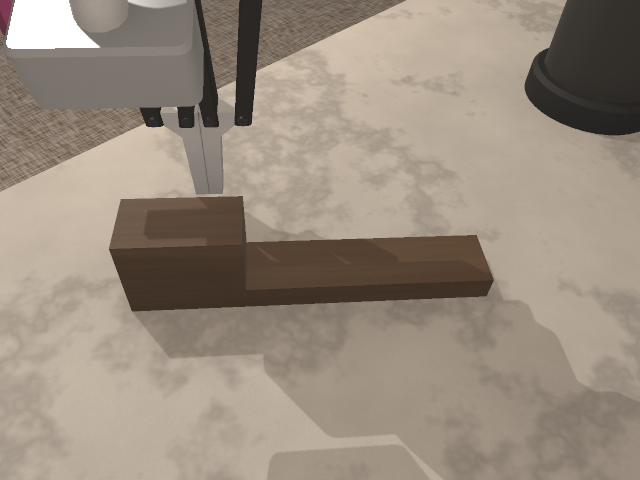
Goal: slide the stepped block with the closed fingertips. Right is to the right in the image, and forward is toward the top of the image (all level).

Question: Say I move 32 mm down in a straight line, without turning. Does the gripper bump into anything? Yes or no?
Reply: Yes
